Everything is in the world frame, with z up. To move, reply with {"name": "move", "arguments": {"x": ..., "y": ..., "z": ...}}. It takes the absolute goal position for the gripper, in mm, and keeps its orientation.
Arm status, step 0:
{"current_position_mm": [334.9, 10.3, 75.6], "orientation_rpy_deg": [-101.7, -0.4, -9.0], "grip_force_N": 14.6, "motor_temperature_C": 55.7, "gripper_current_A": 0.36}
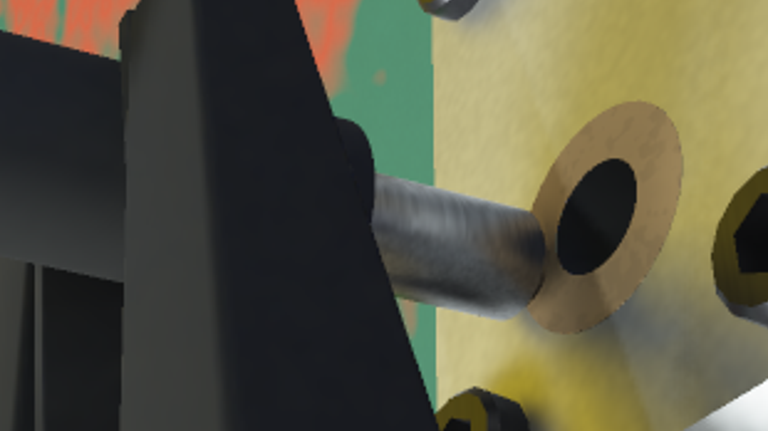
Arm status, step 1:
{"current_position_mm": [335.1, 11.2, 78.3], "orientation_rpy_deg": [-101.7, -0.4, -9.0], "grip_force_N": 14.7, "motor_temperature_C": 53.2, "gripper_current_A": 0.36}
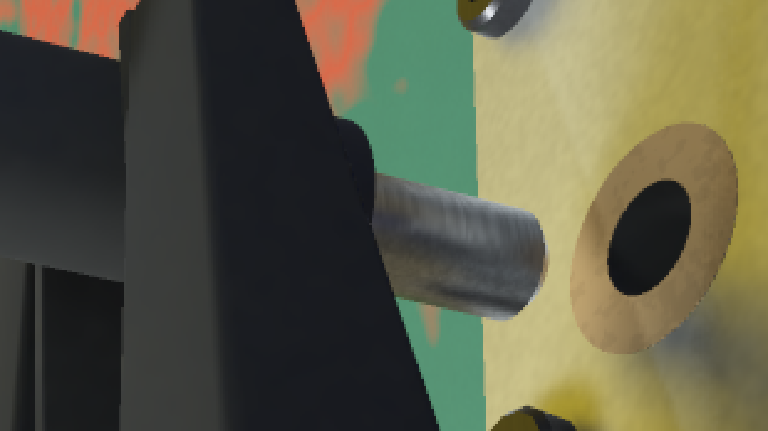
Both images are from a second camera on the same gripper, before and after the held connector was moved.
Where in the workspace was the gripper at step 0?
[334.9, 10.3, 75.6]

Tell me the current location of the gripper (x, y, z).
[335.1, 11.2, 78.3]

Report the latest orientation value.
[-101.7, -0.4, -9.0]
